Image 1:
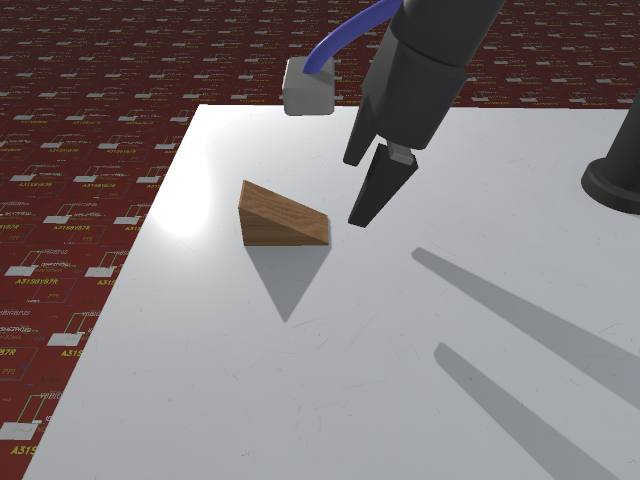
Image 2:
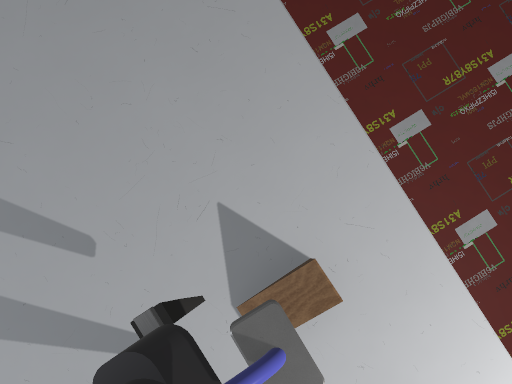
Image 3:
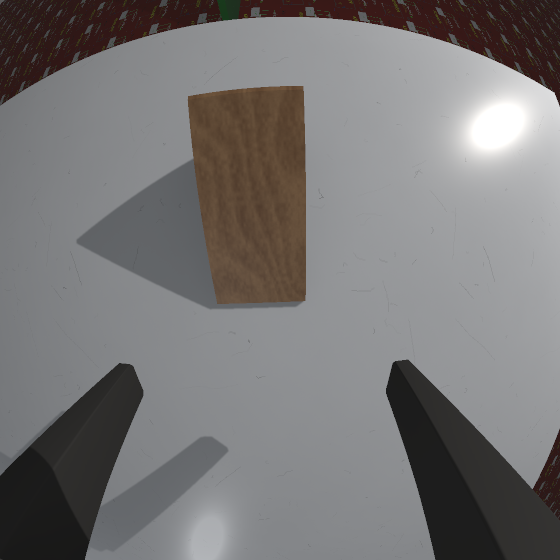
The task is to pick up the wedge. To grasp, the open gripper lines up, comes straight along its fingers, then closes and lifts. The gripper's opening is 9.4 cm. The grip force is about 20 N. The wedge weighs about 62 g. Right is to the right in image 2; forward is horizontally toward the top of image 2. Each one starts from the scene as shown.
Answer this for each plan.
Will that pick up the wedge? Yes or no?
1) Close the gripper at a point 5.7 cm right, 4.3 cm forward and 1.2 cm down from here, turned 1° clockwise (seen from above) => No
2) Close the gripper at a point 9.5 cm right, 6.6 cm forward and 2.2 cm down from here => Yes
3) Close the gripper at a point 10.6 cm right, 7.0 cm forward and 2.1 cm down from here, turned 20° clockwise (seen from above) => No
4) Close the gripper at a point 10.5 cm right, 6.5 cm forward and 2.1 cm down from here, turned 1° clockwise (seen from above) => Yes
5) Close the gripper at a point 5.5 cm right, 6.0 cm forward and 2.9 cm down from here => Yes
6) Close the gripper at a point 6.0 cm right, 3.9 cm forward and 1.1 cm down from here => No
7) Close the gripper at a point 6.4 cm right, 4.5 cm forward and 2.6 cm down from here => Yes
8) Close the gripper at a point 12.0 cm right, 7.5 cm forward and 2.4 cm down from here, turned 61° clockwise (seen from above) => No
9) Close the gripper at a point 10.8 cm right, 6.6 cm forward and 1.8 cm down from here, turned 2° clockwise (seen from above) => No
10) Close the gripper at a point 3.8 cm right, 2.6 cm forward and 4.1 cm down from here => Yes
